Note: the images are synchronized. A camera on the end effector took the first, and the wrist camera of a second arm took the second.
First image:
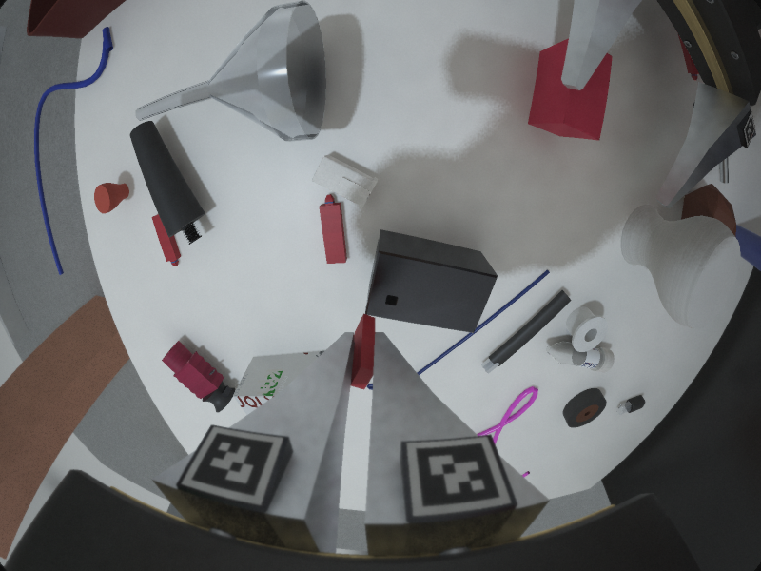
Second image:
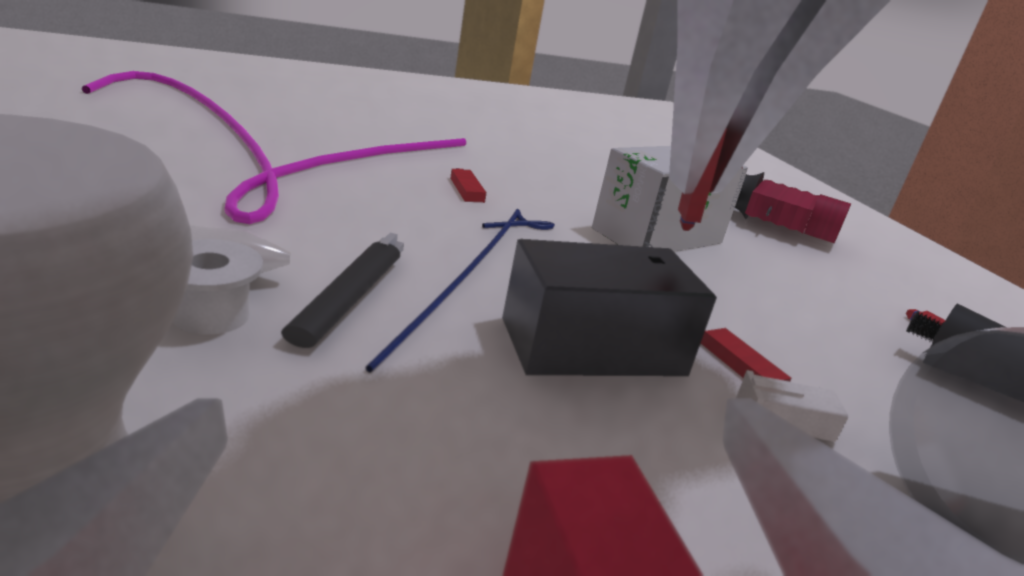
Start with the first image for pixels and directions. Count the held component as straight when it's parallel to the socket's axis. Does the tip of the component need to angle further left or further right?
Further right
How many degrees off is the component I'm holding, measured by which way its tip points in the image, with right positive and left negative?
-3°
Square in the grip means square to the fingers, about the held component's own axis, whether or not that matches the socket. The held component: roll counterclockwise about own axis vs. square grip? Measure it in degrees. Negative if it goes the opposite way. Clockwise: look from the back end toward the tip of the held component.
-23
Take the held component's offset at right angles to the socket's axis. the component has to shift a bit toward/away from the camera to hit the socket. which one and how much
toward, 4.7 mm
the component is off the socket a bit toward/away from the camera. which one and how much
away, 4.7 mm
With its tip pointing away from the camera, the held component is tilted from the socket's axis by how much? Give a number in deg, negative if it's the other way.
0
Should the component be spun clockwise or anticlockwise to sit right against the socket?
anticlockwise
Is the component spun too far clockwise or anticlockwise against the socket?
clockwise
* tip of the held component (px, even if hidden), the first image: [365, 318]
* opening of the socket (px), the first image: [391, 300]
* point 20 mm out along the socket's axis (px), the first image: [391, 325]
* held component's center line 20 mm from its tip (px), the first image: [363, 346]
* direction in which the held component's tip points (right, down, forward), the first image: [-0.02, -0.48, 0.87]
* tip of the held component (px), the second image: [685, 229]
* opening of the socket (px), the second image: [656, 259]
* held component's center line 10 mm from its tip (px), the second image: [692, 203]
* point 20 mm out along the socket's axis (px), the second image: [673, 206]
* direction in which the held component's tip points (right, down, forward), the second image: [-0.12, 0.87, 0.47]
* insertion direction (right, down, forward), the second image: [-0.17, 0.87, 0.46]
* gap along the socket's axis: 9.5 mm
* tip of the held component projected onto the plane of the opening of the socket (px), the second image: [677, 253]
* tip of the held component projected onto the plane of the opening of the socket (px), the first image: [366, 307]
